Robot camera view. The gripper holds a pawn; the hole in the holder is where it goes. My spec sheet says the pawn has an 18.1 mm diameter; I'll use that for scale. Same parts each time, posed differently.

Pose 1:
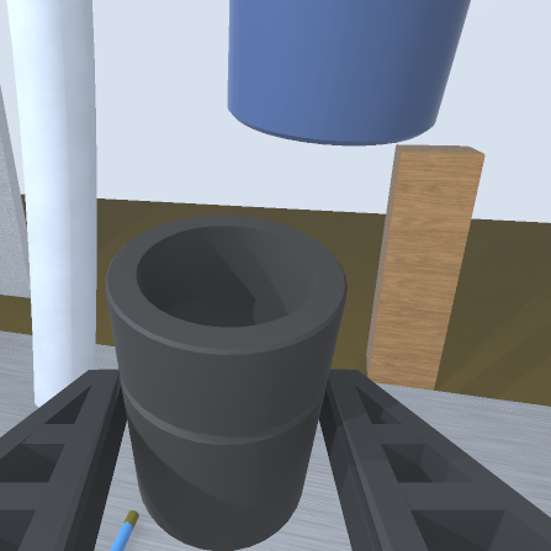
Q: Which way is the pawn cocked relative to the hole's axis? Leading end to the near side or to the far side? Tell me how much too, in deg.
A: 0°
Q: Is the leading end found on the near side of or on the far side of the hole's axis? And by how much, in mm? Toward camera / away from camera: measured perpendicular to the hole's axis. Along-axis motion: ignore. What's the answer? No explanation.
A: Near side, 6 mm
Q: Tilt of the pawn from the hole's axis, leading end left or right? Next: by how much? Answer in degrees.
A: 0°
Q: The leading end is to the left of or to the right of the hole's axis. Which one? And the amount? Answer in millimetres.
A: Right, 9 mm
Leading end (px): (327, 113)
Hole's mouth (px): (226, 268)
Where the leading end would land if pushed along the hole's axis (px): (299, 301)
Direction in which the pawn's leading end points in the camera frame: [-0.02, 0.80, 0.60]

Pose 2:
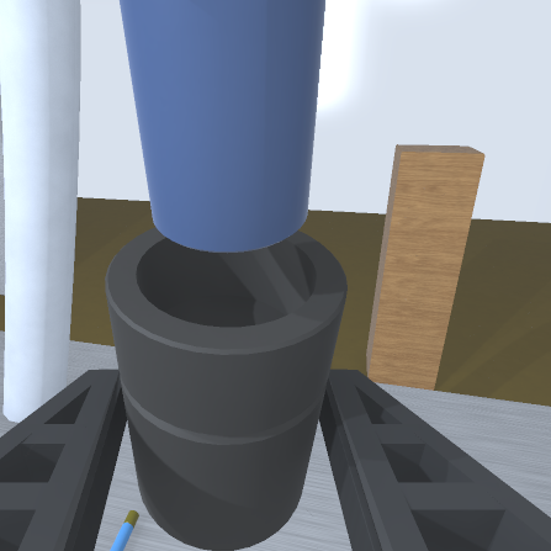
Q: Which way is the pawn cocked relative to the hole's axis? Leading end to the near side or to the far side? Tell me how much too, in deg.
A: Far side, 2°
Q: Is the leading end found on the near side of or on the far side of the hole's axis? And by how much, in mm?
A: 0 mm
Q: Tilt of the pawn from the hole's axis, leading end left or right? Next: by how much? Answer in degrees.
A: Right, 3°
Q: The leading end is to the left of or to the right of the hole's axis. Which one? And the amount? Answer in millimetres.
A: 0 mm
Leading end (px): (229, 212)
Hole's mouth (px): (226, 268)
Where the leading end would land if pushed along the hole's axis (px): (228, 270)
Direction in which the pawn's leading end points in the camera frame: [0.04, 0.78, 0.63]

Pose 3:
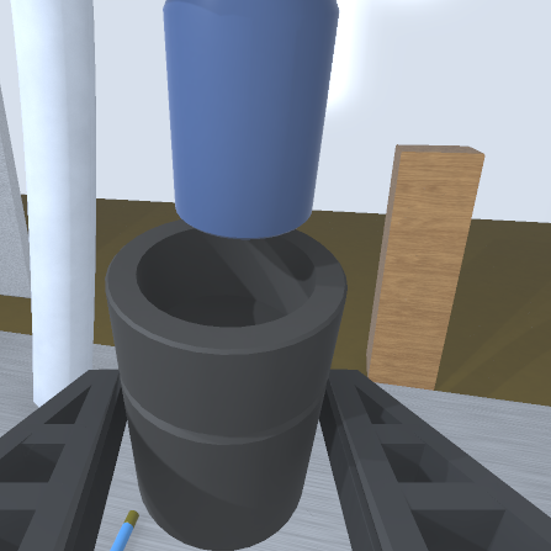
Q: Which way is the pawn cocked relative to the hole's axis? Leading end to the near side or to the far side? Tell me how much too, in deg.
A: 0°
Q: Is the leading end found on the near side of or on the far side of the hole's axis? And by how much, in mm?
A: Far side, 7 mm
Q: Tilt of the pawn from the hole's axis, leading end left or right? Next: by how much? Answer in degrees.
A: Right, 1°
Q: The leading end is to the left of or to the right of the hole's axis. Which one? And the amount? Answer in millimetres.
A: Right, 2 mm
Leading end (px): (243, 206)
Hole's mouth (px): (226, 268)
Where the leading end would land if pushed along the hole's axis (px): (241, 243)
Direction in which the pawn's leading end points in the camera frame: [-0.01, 0.79, 0.61]

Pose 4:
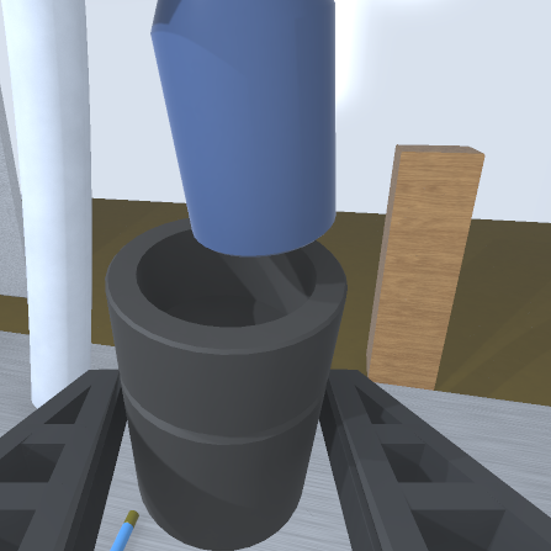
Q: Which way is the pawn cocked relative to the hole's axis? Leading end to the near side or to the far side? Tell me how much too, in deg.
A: 0°
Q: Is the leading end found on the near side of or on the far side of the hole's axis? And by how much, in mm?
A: Far side, 3 mm
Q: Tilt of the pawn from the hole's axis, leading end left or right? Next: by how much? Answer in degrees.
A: Right, 10°
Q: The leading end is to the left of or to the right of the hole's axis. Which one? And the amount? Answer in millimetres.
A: Right, 4 mm
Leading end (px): (262, 221)
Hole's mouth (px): (226, 268)
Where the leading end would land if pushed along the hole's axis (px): (259, 257)
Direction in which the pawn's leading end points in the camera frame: [0.15, 0.80, 0.58]

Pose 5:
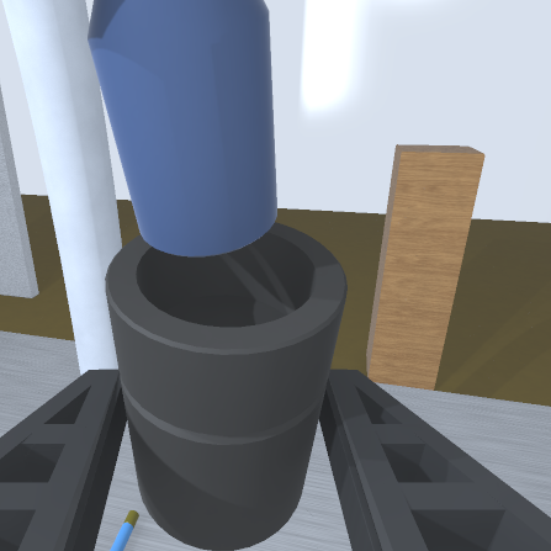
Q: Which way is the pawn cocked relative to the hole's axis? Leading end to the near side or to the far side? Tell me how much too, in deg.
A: Far side, 4°
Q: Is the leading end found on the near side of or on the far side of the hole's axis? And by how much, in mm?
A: Far side, 5 mm
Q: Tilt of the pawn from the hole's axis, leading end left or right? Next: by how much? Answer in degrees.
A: Right, 8°
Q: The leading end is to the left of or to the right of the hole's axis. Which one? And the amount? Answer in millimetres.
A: Left, 2 mm
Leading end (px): (208, 218)
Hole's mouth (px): (226, 268)
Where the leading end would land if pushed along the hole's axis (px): (208, 249)
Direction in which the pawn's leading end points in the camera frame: [0.11, 0.76, 0.65]
